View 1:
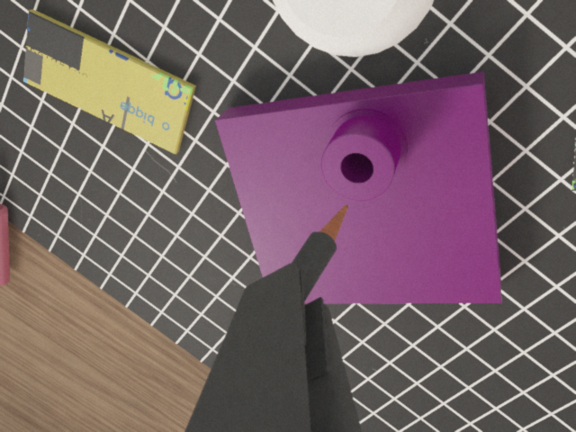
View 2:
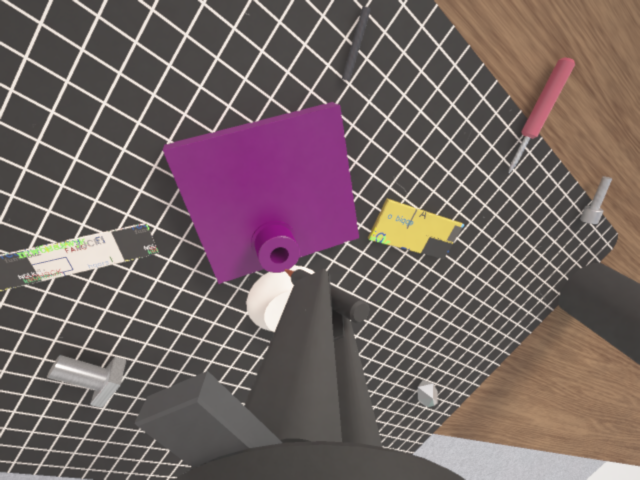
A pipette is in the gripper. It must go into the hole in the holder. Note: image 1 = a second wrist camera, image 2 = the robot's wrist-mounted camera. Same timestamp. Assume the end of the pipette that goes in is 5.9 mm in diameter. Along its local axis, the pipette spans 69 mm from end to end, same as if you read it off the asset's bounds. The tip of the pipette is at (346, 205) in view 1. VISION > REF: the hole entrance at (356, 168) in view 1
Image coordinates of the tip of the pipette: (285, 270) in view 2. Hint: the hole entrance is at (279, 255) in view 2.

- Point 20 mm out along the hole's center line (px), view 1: (344, 196)
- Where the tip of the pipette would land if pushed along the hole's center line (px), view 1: (359, 176)
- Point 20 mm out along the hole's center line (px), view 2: (286, 273)
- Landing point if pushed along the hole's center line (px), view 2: (277, 251)

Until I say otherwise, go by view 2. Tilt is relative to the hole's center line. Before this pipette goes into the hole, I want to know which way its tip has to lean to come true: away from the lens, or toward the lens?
Toward the lens
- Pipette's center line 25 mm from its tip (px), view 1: (309, 264)
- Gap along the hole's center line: 20.9 mm

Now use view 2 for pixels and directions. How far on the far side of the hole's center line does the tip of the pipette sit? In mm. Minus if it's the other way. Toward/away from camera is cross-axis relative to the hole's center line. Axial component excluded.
-3.0

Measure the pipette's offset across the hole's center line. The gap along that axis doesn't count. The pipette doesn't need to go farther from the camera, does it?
Yes, it does.

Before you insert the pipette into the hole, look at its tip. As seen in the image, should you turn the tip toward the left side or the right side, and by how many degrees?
The right side, 16.9 degrees

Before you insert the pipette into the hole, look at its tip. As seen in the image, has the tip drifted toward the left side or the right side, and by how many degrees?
The left side, 16.9 degrees
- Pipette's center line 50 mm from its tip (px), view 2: (334, 297)

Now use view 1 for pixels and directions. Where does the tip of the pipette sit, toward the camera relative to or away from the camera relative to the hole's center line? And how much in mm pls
Away, 2.3 mm

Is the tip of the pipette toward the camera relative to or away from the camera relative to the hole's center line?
Away
